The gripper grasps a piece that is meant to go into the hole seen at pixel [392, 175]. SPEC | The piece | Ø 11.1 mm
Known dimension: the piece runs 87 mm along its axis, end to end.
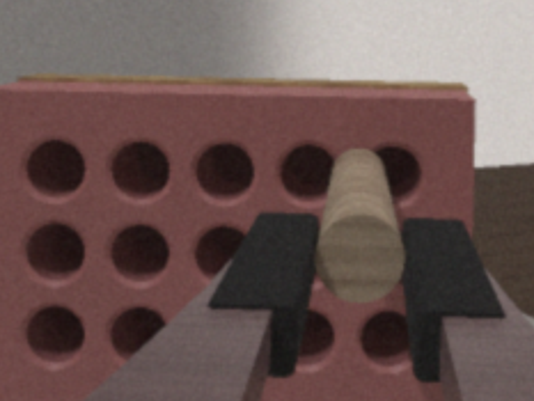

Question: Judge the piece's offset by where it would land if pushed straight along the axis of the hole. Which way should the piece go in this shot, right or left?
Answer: It should go right.

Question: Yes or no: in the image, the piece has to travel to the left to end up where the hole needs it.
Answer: No

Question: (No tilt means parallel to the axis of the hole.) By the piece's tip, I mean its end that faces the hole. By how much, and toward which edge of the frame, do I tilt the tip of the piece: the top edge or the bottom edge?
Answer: 2° toward the top edge

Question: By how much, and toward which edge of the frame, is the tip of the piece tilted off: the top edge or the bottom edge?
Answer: 2° toward the bottom edge

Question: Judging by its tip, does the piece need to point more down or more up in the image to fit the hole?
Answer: up
